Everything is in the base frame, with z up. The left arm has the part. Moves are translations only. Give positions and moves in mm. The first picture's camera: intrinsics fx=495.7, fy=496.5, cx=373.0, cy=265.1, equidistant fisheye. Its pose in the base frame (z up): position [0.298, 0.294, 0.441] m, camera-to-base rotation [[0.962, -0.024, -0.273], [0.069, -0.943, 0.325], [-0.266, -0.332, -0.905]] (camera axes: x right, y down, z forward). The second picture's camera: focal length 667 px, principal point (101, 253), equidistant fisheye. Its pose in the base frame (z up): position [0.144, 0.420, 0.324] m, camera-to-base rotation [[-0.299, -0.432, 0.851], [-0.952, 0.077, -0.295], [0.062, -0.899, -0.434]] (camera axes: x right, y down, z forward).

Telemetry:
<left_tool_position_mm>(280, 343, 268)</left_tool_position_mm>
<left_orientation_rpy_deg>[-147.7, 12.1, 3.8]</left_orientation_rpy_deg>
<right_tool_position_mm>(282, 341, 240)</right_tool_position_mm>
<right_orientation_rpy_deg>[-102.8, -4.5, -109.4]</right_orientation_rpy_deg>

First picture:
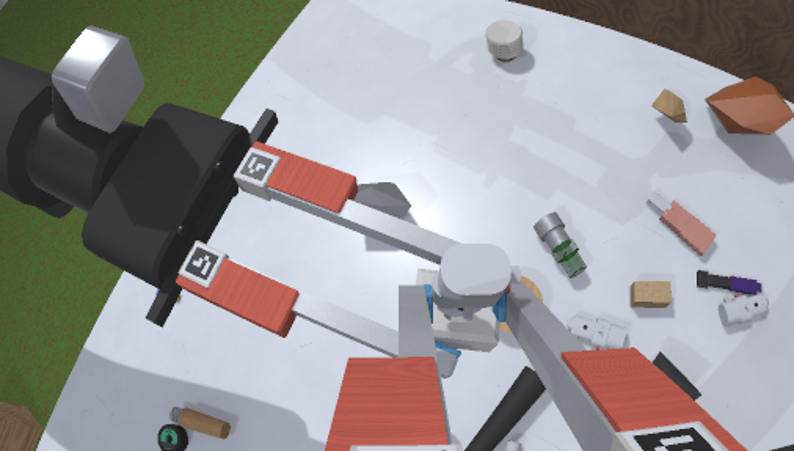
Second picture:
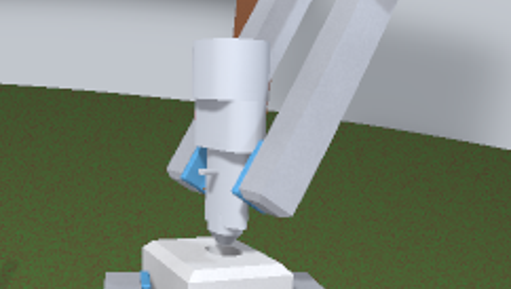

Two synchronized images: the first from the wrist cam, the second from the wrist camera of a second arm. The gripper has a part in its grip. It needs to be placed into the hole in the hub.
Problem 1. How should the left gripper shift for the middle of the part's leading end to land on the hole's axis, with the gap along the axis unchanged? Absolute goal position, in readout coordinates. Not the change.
(280, 343, 268)

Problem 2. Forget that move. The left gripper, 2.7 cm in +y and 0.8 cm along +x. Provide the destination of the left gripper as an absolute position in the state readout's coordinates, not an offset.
(288, 370, 268)
